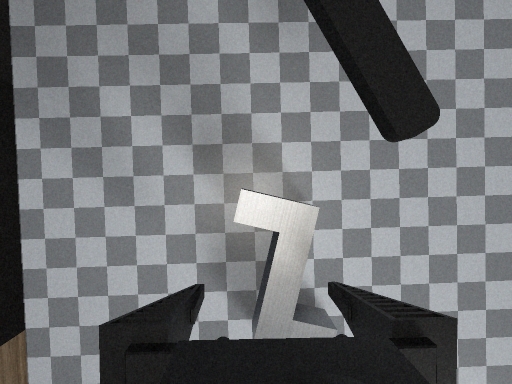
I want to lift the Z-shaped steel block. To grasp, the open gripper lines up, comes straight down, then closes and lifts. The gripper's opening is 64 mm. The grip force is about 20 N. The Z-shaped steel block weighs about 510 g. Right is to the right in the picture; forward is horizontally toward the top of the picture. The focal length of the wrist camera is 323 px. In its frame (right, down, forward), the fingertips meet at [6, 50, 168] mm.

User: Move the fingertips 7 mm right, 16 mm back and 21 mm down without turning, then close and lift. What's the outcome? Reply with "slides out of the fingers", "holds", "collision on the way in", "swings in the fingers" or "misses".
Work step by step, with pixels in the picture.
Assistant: Open fingertips: [221, 305] and [329, 303]
Their height above the table: 12 mm
Way in: clear.
The fingers overlap it by 17 mm from their tips.
Width at the pads: 19 mm
Once gripped, the pads press on it about 15° from head-on.
Weight: about 510 g
Center of mass: [283, 269], 22 mm horizontally from the middle of where it's gripped
The pads can hold that.
Answer: holds

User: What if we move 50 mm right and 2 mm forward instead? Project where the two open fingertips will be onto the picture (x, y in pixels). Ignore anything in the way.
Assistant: [300, 285] and [421, 283]

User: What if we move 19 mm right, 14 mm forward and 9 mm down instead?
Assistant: [242, 258] and [359, 257]
